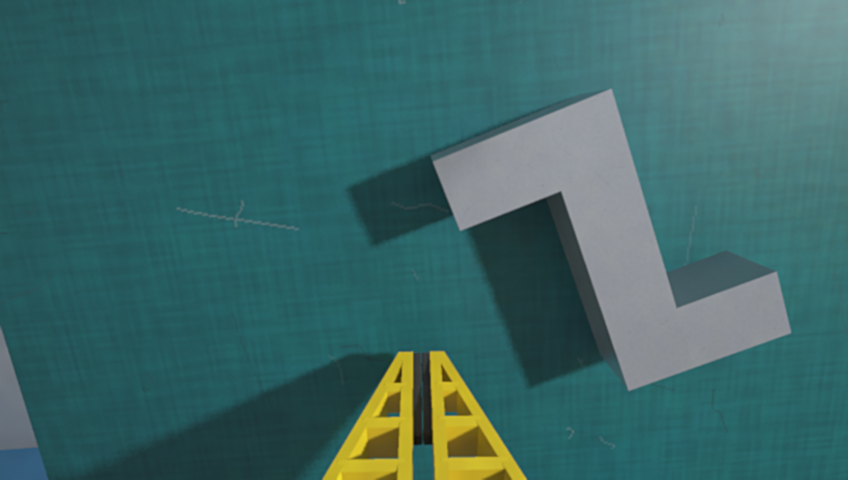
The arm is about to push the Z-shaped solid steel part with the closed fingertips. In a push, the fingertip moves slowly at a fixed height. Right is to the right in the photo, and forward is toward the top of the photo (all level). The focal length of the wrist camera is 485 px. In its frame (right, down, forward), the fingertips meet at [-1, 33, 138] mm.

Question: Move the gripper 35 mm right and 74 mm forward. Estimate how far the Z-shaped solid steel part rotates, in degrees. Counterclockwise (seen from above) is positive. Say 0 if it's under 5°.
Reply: -34

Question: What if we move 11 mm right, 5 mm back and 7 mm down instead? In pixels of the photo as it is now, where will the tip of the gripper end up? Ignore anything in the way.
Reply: [457, 361]
